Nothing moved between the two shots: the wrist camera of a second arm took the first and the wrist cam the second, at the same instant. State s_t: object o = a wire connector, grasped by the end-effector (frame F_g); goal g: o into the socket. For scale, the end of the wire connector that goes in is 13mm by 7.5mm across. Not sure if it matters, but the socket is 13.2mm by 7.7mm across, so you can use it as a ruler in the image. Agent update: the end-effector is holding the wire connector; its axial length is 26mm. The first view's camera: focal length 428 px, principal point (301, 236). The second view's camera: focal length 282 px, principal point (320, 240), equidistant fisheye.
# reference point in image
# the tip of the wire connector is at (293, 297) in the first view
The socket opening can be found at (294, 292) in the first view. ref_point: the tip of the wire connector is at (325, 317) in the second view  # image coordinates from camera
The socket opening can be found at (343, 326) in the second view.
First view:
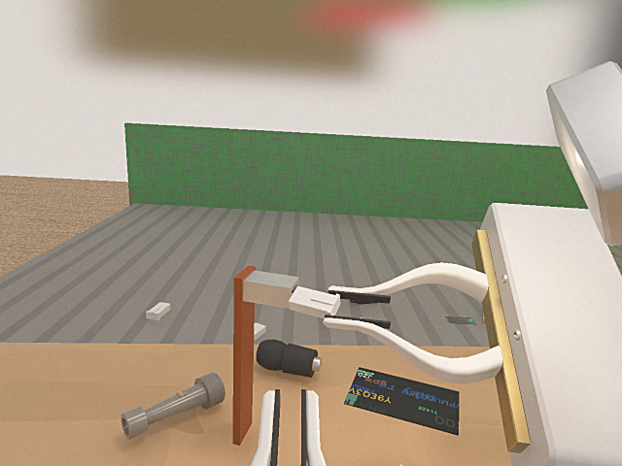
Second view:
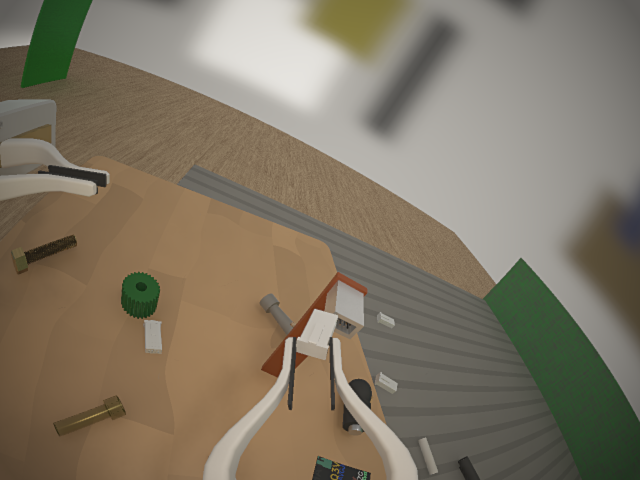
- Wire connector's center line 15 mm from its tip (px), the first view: (317, 303)
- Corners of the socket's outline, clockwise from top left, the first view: (297, 282), (297, 294), (291, 302), (291, 290)
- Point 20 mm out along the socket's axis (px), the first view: (326, 297)
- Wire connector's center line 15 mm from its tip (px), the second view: (317, 335)
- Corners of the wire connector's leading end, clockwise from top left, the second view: (314, 308), (338, 315), (335, 325), (312, 319)
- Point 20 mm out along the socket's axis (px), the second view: (341, 353)
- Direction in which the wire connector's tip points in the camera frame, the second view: [0.26, -0.36, 0.90]
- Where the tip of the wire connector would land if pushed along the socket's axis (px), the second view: (325, 313)
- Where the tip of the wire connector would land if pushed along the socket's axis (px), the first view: (288, 296)
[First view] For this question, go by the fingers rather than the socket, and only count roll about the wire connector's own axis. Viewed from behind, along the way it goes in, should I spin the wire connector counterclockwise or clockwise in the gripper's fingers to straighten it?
counterclockwise
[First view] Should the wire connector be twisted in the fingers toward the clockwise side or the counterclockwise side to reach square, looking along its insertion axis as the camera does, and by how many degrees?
the counterclockwise side, 8 degrees
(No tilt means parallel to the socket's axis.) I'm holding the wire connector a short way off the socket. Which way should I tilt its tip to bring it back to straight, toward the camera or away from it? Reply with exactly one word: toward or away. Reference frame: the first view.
toward
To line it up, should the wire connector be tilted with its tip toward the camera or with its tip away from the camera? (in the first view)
Tilt it 9° with its tip toward the camera.
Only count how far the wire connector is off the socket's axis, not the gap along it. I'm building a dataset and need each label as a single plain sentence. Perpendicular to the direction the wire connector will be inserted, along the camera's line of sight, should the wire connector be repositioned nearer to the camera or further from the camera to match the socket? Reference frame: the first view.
It should be repositioned further from the camera.
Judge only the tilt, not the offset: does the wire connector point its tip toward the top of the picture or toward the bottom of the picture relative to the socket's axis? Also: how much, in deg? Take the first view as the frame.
Up, 5 degrees
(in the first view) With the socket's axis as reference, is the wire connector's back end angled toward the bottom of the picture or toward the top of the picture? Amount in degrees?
Down, 5 degrees
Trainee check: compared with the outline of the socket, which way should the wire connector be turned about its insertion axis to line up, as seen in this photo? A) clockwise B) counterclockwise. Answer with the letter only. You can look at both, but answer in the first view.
A
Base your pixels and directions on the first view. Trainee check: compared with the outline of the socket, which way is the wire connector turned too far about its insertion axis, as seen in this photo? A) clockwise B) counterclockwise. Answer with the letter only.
B
